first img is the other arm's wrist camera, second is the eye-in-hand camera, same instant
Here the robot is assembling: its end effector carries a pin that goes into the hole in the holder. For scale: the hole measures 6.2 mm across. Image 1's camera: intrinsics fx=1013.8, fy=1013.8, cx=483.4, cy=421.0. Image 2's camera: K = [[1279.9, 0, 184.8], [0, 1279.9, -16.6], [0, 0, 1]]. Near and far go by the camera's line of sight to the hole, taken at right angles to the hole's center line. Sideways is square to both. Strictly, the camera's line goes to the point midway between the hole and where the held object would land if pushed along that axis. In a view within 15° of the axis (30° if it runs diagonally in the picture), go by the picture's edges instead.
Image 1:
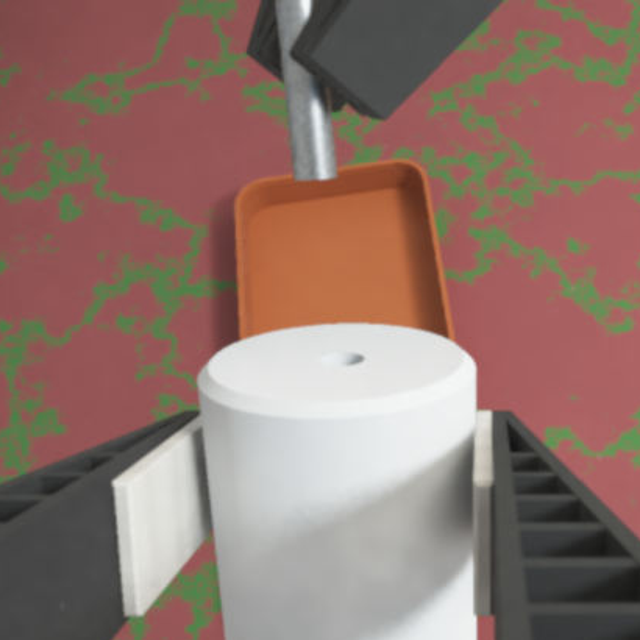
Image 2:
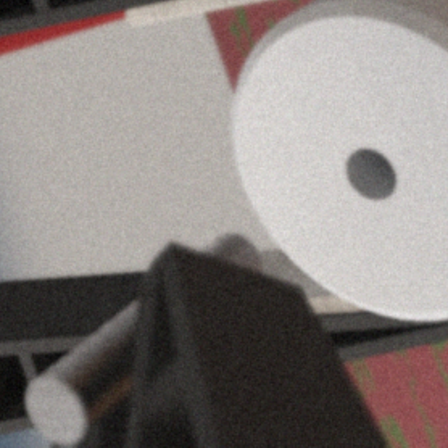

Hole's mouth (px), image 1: (342, 359)
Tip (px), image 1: (315, 178)
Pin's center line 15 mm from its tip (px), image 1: (303, 53)
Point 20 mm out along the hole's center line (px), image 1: (334, 213)
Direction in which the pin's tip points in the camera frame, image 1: [0.05, 0.95, 0.30]
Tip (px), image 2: (236, 260)
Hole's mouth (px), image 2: (370, 174)
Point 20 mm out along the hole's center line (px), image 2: (278, 257)
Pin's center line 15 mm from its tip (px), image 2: (151, 331)
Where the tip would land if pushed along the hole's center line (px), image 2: (355, 158)
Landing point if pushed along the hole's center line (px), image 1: (326, 362)

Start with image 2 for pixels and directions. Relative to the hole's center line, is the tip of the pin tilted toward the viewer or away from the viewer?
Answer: Away

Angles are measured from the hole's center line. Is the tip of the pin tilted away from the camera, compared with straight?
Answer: Yes

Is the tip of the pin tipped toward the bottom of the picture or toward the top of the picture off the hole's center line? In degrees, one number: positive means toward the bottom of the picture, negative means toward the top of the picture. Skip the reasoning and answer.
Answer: 0

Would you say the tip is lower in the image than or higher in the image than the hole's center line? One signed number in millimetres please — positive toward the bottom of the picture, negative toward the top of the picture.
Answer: -2.4

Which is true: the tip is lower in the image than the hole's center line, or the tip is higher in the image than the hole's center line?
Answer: Higher

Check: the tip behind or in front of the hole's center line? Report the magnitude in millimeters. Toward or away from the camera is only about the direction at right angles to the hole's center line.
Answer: 0.1 mm behind
